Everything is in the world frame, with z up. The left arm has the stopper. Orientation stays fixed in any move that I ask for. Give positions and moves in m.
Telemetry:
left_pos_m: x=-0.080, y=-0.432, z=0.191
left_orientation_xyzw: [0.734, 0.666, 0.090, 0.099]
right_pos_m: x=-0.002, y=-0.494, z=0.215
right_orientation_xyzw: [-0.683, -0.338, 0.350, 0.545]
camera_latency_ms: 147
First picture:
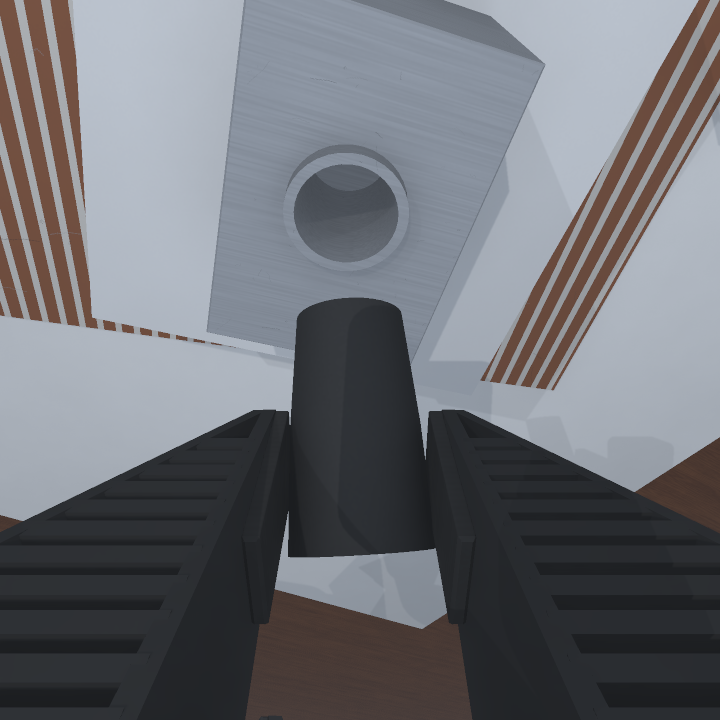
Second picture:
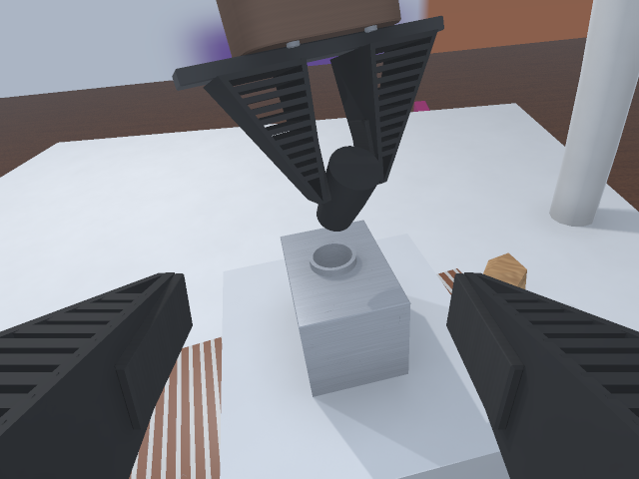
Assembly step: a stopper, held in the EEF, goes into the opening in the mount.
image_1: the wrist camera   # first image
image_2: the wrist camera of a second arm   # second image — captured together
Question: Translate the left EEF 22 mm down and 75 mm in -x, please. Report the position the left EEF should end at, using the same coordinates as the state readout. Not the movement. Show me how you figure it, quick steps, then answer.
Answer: Now at x=-0.080, y=-0.432, z=0.191
Move by x=-0.075, y=0.000, z=-0.022
x: -0.080 - 0.075 = -0.155
y: -0.432 + 0.000 = -0.432
z: 0.191 - 0.022 = 0.169
Answer: x=-0.155, y=-0.432, z=0.169
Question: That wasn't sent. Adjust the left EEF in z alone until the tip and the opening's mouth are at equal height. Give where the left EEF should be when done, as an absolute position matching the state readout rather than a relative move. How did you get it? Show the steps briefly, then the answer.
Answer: Now at x=-0.080, y=-0.432, z=0.191
Move by x=0.000, y=0.000, z=-0.030
x: -0.080 + 0.000 = -0.080
y: -0.432 + 0.000 = -0.432
z: 0.191 - 0.030 = 0.161
Answer: x=-0.080, y=-0.432, z=0.161
